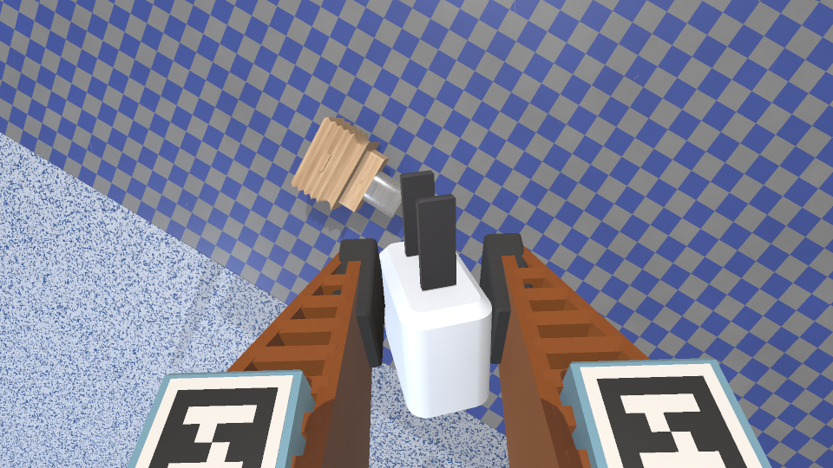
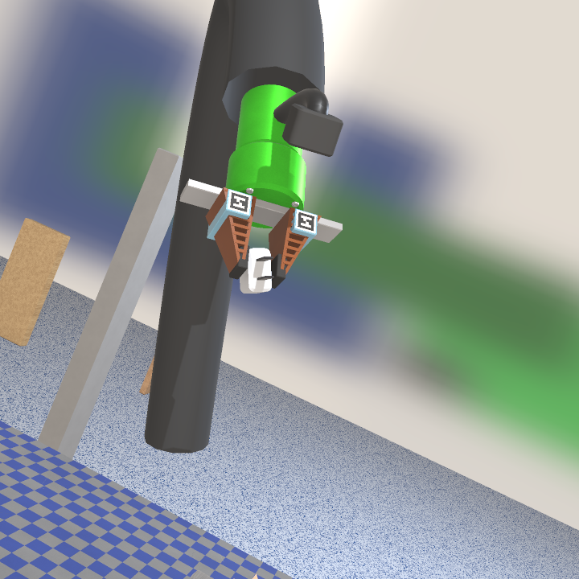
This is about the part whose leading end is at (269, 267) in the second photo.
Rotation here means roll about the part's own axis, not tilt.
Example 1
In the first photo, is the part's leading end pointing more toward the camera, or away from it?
Toward
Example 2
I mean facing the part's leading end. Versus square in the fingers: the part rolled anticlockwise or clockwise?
Anticlockwise
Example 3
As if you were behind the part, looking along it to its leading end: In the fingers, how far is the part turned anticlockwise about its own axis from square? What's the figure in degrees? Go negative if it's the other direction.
-14
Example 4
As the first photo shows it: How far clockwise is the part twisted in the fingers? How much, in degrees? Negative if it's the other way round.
-14
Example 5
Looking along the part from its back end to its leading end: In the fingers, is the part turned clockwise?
Yes
